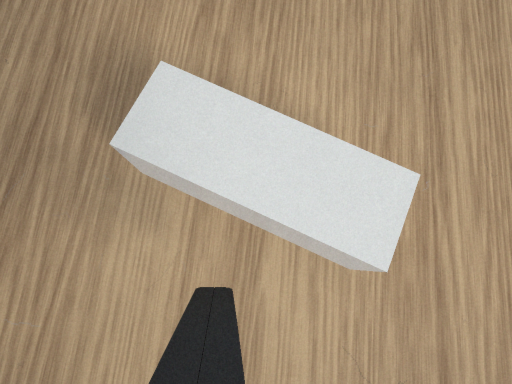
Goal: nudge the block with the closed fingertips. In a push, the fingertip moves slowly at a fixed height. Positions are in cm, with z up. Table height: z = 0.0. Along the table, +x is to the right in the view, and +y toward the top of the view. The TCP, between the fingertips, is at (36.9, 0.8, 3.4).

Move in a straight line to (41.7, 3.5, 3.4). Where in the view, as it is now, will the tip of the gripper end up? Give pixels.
(336, 219)

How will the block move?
It slides, and turns counterclockwise by about 15° (seen from above).

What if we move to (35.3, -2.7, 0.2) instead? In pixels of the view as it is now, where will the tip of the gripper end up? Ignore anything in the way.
(183, 365)

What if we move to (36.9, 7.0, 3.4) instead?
(219, 137)

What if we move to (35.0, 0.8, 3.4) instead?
(163, 291)

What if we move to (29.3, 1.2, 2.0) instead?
(31, 279)

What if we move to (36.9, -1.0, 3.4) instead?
(213, 345)

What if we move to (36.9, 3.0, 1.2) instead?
(220, 236)

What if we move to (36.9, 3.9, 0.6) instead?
(221, 218)
